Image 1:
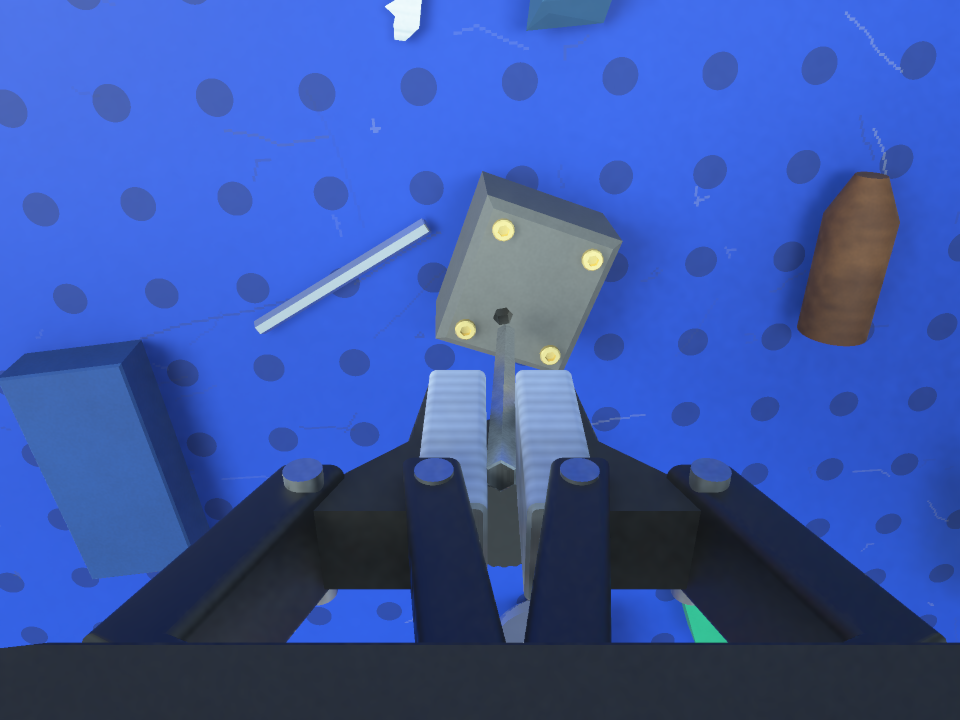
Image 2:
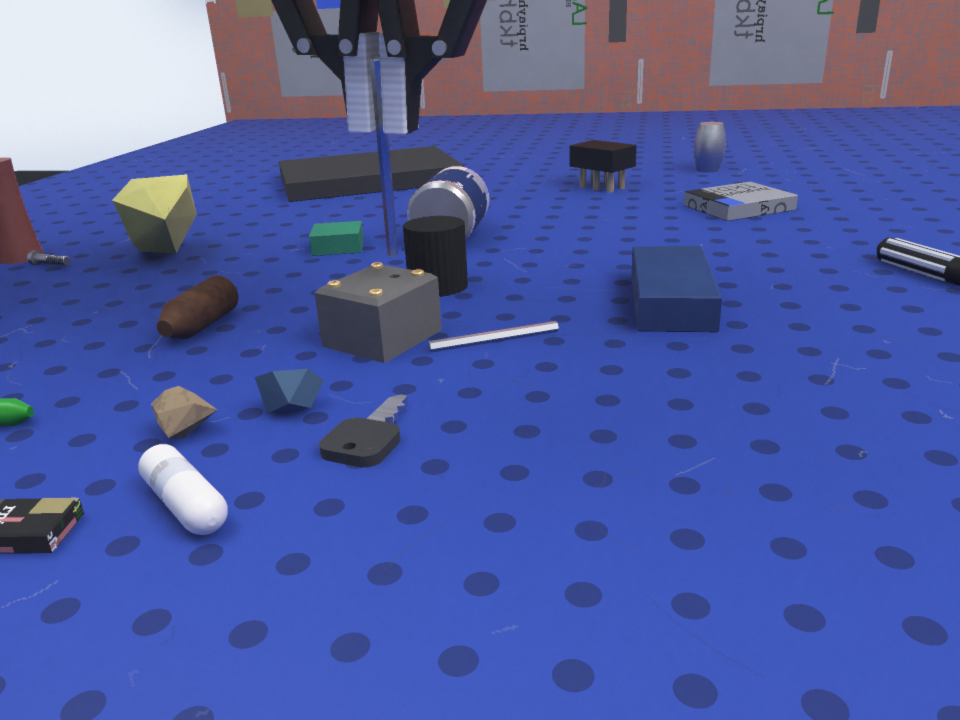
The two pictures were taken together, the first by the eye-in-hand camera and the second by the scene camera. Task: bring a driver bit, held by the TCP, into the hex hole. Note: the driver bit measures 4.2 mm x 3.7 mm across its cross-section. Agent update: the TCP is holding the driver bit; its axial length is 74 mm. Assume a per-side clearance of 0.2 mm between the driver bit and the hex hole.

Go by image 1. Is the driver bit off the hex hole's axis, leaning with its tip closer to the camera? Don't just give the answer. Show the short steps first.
If it were straight, the driver bit would be seen about 26° from end-on
It's seen about 14° from end-on
Its rear end leans 26 - 14 = 12° closer to the camera, so its tip points farther from the camera
Answer: no
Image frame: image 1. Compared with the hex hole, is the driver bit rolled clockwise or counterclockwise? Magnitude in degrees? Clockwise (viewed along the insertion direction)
20° counterclockwise
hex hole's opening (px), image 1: (502, 316)
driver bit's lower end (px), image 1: (505, 333)
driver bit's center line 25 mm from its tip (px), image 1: (504, 364)
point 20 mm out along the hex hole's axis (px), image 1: (510, 355)
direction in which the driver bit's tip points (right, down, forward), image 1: [0.04, -0.27, 0.96]
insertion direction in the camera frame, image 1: [-0.05, -0.46, 0.89]
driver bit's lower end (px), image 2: (392, 254)
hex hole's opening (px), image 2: (394, 276)
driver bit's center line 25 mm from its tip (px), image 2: (387, 194)
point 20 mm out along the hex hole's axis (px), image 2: (389, 226)
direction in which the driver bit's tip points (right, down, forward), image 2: [0.01, 0.80, 0.61]
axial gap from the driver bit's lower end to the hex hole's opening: 8.7 mm
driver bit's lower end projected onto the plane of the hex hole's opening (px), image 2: (394, 276)
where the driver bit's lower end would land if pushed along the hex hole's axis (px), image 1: (502, 316)
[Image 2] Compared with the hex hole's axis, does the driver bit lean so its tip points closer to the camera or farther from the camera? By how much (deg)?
13° farther
